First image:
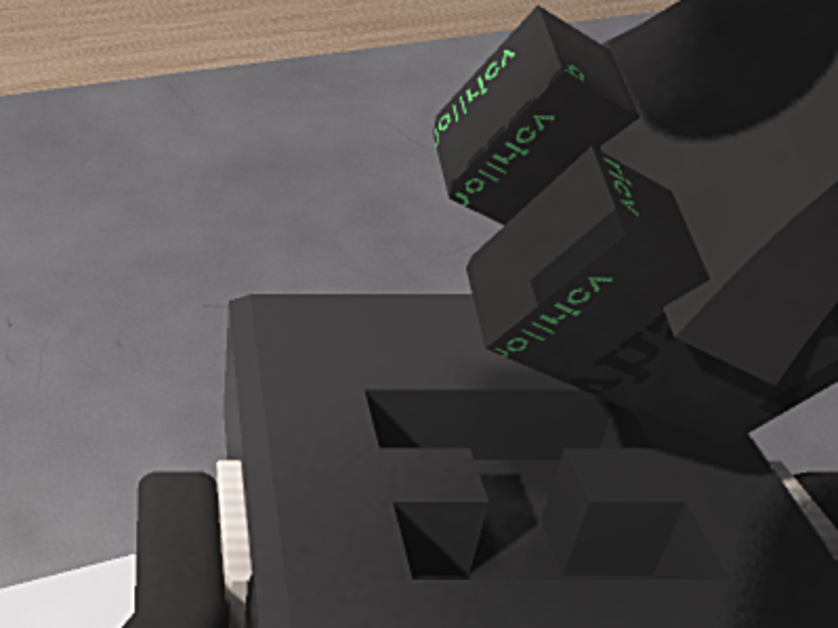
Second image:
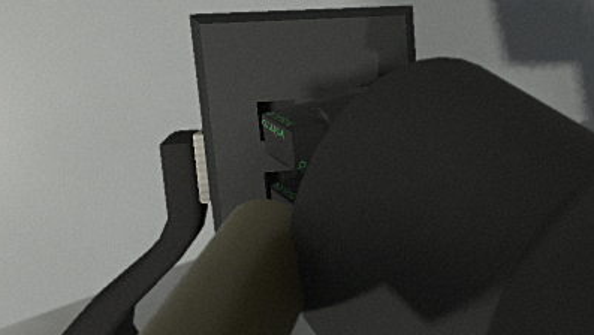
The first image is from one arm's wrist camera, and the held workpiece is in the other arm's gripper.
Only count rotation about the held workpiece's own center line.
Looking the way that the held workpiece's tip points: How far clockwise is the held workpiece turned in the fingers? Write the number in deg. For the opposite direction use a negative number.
2
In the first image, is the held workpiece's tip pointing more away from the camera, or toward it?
Away
